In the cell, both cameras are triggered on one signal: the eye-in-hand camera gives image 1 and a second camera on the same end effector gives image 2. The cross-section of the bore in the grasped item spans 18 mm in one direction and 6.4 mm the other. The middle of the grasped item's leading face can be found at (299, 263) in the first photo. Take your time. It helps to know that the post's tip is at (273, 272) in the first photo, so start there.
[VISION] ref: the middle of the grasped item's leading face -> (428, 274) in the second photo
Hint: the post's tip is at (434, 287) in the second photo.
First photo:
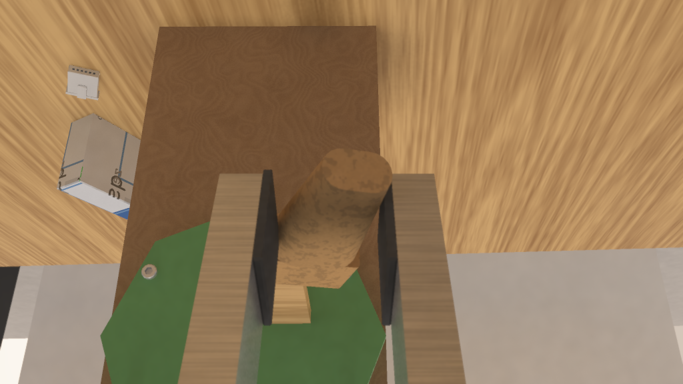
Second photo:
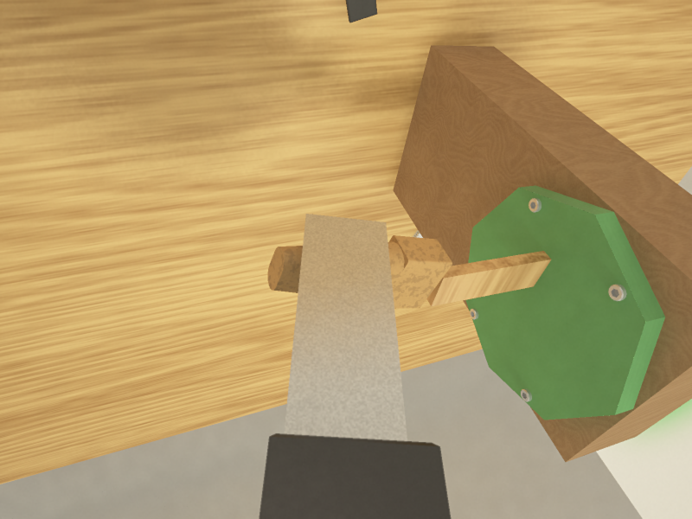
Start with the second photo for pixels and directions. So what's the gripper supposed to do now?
Swing the grasped item's rear end 9 deg down in the image and 13 deg away from the camera, pivoting on its leading end. Move the grasped item 5 mm down in the image and 6 mm away from the camera. Then guide it straight on.
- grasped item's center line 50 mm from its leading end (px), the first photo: (345, 189)
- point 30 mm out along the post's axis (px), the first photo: (260, 232)
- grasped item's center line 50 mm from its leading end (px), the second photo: (303, 269)
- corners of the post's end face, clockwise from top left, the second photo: (437, 268), (443, 278), (431, 306), (425, 296)
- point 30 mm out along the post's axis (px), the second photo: (361, 301)
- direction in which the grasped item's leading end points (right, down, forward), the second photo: [0.87, 0.05, 0.50]
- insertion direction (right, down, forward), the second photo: [0.94, -0.14, 0.32]
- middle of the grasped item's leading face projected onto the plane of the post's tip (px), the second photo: (438, 272)
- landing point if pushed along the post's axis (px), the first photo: (300, 269)
